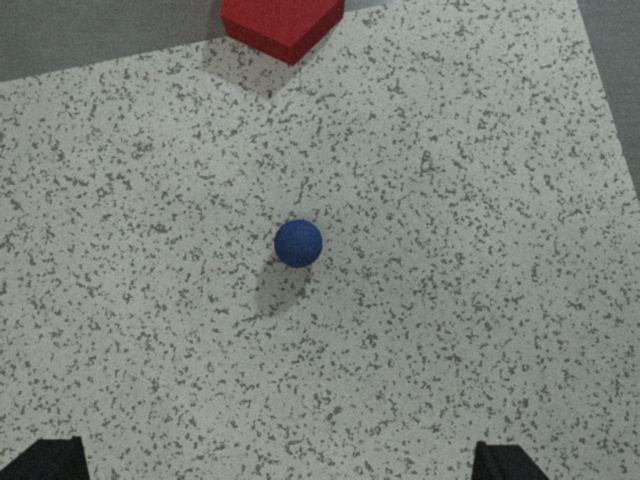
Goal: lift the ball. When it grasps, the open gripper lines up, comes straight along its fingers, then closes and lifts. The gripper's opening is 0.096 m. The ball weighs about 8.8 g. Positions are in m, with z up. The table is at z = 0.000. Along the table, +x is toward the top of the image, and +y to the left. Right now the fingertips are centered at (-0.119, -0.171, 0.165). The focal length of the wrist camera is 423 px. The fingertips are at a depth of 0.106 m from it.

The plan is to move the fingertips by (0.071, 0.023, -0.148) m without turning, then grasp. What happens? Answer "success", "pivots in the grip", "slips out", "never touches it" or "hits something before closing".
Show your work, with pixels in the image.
Open fingertips: (190, 242) and (345, 244)
Their height above the table: 0.017 m
Way in: clear.
The fingers overlap it by 0.013 m from their tips.
Width at the pads: 0.029 m
Once gripped, the pads press on it about 10° from head-on.
Weight: about 8.8 g
Center of mass: (298, 243)
The pads can hold that.
Answer: success
